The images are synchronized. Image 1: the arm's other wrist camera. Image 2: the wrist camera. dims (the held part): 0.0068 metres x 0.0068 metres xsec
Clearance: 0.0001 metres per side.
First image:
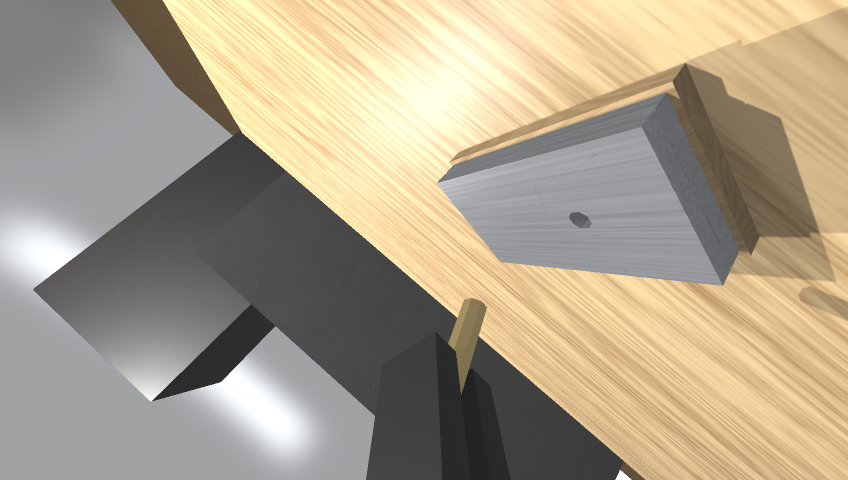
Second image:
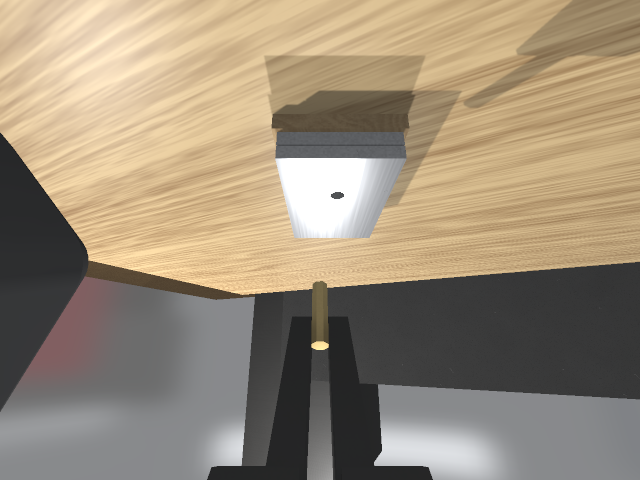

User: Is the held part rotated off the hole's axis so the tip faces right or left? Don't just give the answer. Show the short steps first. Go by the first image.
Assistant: Tip at (474, 306)
10 mm back along its center line: (465, 335)
If it were straight, that would be at (453, 333)
The difference has a component of 10.4 px right
At about 3.75 px/mm, that's 10.4 / 3.75 = 2.8 mm
Its back end leans asin(2.8 / 10) = 16° that way, so its tip points left
Answer: left
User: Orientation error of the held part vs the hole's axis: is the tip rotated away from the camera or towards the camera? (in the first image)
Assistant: away
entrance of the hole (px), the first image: (580, 220)
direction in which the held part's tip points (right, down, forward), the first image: [0.35, -0.64, 0.68]
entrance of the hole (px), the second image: (337, 195)
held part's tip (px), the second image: (319, 285)
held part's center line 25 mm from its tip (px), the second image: (320, 335)
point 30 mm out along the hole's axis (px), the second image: (338, 252)
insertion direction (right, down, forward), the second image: [0.00, -0.94, 0.34]
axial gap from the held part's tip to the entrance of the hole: 44.8 mm
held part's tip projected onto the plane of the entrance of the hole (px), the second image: (319, 200)
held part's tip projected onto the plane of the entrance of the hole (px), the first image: (553, 201)
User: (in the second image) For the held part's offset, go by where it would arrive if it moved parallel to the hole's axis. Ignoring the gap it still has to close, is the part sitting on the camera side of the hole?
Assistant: No
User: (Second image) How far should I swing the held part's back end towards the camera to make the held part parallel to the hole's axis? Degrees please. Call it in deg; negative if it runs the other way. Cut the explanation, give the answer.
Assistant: -27
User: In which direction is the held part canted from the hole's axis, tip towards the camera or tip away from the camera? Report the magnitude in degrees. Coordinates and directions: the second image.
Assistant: away, 27°
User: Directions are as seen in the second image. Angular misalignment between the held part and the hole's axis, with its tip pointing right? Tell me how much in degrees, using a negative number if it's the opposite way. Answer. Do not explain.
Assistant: -1
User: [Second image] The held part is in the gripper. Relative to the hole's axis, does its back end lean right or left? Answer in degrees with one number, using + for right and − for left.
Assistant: 1
